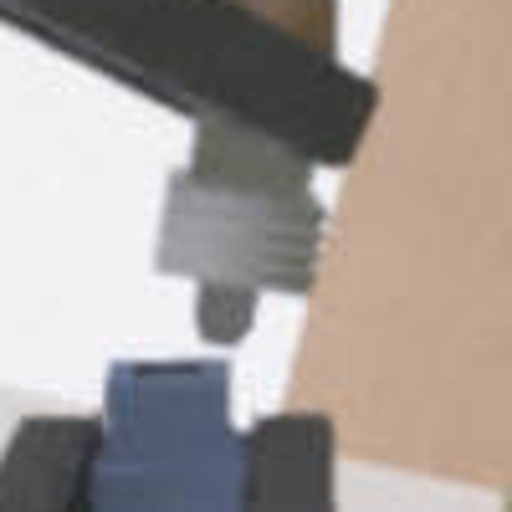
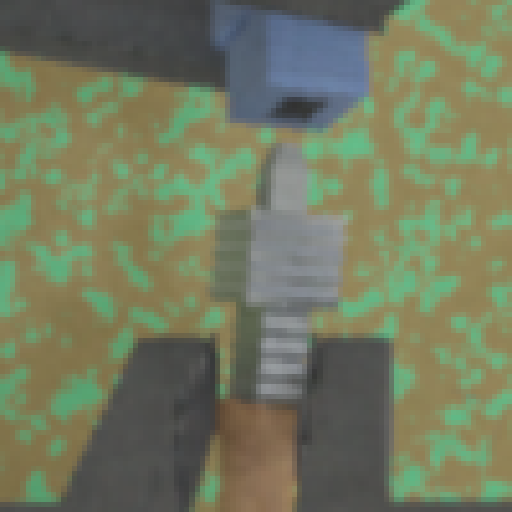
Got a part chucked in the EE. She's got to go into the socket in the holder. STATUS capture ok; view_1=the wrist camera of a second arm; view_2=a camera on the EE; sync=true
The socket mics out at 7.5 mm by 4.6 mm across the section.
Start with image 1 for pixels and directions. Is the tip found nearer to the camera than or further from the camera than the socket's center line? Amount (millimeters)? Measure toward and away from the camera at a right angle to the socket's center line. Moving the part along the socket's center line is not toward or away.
further, 0.5 mm
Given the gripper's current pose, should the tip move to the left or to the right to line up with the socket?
left
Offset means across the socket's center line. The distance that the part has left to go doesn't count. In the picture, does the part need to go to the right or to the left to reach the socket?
It needs to go to the left.
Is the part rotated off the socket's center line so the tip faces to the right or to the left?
left
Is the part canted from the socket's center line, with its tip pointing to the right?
no
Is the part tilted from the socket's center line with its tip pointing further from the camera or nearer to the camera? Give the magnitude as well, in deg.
further, 2.2°
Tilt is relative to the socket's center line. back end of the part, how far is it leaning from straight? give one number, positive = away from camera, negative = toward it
-2.2°
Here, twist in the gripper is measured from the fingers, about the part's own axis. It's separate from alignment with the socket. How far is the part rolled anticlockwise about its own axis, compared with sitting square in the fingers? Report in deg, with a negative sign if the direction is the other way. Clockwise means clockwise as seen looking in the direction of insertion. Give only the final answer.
-20.1
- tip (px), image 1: (218, 344)
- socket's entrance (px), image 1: (169, 369)
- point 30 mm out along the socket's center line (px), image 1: (158, 94)
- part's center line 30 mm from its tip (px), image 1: (266, 74)
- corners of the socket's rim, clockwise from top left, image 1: (136, 364), (203, 363), (202, 373), (134, 375)
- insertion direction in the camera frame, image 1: [0.01, 0.95, 0.30]
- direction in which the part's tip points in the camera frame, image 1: [-0.19, 0.93, 0.31]
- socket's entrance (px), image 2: (296, 109)
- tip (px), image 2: (285, 145)
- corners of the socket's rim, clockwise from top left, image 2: (266, 117), (288, 97), (328, 101), (305, 121)
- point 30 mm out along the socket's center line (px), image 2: (299, 378)
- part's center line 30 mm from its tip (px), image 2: (263, 408)
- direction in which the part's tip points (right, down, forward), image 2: [0.09, -0.99, -0.04]
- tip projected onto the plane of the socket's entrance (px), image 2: (285, 124)
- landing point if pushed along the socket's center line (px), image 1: (218, 366)
